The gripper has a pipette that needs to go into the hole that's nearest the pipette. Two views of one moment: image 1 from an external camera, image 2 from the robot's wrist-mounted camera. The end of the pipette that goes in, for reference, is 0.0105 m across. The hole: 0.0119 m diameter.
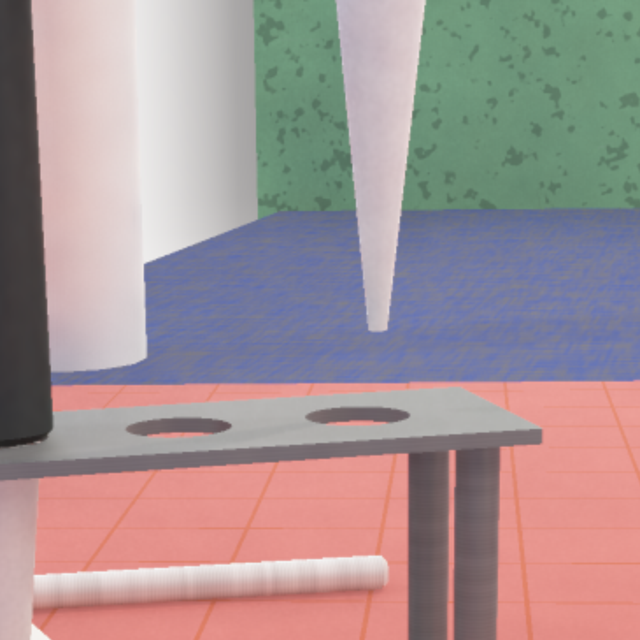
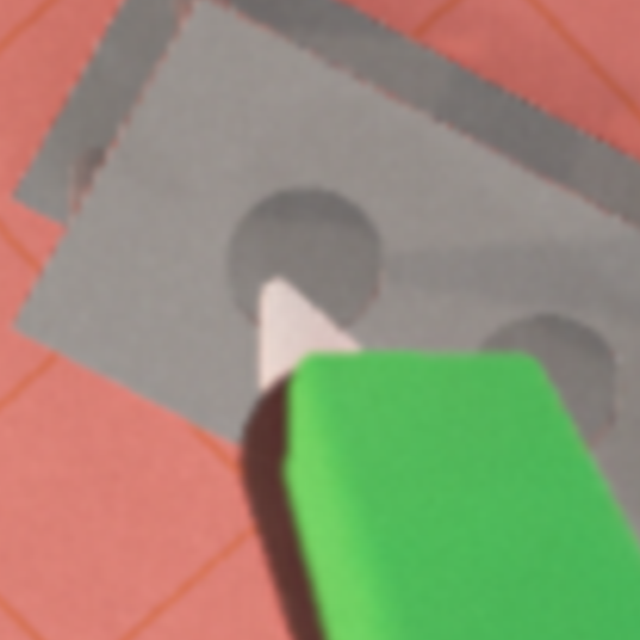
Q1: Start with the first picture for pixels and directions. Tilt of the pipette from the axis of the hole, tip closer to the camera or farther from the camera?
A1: farther
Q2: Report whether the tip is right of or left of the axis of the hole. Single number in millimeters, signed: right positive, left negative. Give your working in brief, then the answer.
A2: Tip at (377, 329), hole at (357, 415)
Gap along the axis ≈ 9.4 mm
Pushed straight in, it lands at (377, 412)
Its miss has a component of 20.3 px right
Scale that way ≈ 8.82 px/mm
Offset = 20.3 / 8.82 = 2.3 mm
Answer: 2.3
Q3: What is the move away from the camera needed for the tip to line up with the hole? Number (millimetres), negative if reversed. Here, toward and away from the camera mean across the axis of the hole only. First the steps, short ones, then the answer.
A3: The first picture: tip at (377, 329), hole at (357, 415)
The second picture: tip at (277, 294), hole at (305, 264)
Let g be the gap along the axis, d the offset away from the first picture's camera, and s the offset to the right in the first picture
s ≈ 2.3 mm
In the first picture it looks 9.6 mm out along the axis: 0.98 g + 0.18 d = 9.6
In the second picture it looks -2.6 mm across the axis (right is positive): -0.89 d - 0.45 s = -2.6
Solving: g = 9.5 mm, d = 1.8 mm
Answer: -1.8
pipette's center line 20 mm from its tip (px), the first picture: (379, 145)
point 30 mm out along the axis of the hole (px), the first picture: (356, 141)
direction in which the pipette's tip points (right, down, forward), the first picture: [0.02, 0.94, 0.35]
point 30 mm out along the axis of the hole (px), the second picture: (347, 386)
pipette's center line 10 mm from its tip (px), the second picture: (292, 329)
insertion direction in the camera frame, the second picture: [0.00, -0.17, 0.98]
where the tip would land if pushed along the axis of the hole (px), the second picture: (266, 260)
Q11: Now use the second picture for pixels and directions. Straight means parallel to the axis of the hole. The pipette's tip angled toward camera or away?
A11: away
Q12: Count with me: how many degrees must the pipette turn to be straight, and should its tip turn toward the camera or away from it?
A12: 2 degrees, toward the camera.
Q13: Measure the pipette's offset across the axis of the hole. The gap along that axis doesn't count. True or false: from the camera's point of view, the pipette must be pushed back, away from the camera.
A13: True
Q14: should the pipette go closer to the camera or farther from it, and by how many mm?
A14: farther from the camera, 1.2 mm
